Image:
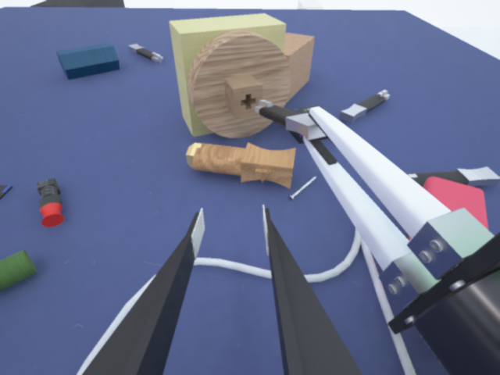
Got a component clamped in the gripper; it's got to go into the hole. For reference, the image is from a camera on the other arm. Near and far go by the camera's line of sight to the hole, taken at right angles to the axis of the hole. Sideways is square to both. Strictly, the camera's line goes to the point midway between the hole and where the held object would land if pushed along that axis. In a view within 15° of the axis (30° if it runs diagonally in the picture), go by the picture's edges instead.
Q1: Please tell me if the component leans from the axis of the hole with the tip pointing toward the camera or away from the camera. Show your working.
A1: Tip at (260, 107)
50 mm back along its center line: (288, 118)
If it were straight, that would be at (288, 136)
The difference has a component of 11.2 px toward the camera
At about 1.04 px/mm, that's 11.2 / 1.04 = 10.8 mm
Its back end leans asin(10.8 / 50) = 12° that way, so its tip points away from the camera
Answer: Away
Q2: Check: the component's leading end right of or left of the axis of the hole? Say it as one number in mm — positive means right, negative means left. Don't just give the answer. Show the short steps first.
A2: Tip at (260, 107), hole at (248, 101)
Gap along the axis ≈ 13.1 mm
Pushed straight in, it lands at (254, 101)
Its miss has a component of 5.1 px right
Scale that way ≈ 1.17 px/mm
Offset = 5.1 / 1.17 = 4.4 mm
Answer: 4.4
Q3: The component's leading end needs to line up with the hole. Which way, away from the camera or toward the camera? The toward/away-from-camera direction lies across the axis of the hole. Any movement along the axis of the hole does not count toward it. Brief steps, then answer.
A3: Tip at (260, 107), hole at (248, 101)
Gap along the axis ≈ 13.1 mm
Pushed straight in, it lands at (254, 101)
Its miss has a component of 4.0 px away from the camera
Scale that way ≈ 0.97 px/mm
Offset = 4.0 / 0.97 = 4.1 mm
Answer: Toward
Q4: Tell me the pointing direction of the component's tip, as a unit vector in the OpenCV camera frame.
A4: [-0.36, -0.37, 0.86]
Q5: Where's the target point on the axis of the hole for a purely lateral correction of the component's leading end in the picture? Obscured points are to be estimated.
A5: (254, 108)
